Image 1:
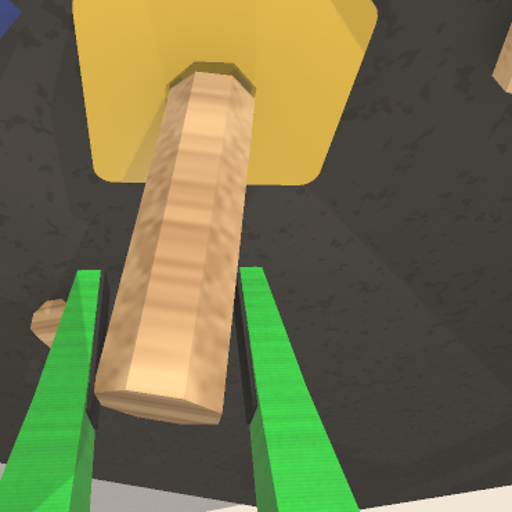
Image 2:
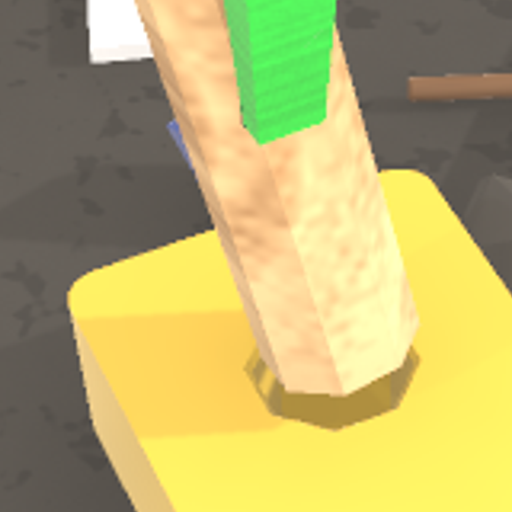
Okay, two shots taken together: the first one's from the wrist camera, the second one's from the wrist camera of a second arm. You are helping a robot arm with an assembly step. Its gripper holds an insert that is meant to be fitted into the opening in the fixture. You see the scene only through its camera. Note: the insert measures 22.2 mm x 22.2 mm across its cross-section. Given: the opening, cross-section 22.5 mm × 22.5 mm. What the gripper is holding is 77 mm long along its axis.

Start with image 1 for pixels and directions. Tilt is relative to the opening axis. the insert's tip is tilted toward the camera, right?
yes
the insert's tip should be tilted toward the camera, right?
no
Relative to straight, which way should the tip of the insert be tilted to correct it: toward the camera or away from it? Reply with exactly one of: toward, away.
away
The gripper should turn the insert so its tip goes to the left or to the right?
So the tip goes to the left.
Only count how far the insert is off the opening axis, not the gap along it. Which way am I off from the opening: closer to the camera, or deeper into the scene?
Closer to the camera.
